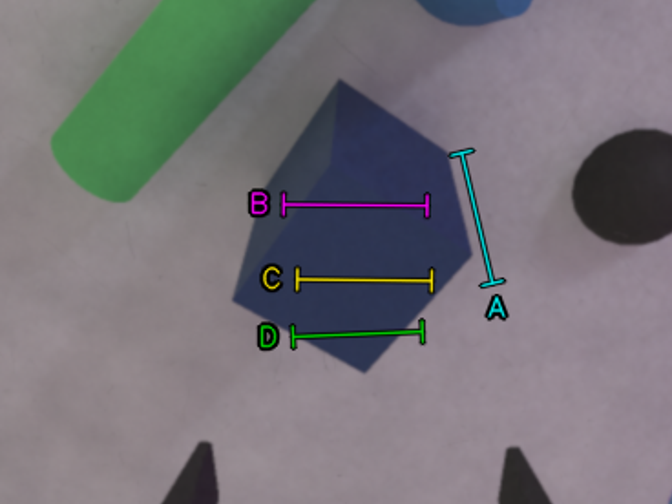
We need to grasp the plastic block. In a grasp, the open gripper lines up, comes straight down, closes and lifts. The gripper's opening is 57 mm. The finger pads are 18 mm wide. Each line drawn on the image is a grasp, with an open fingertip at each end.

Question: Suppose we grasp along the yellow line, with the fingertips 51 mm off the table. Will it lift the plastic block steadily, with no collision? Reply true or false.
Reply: false
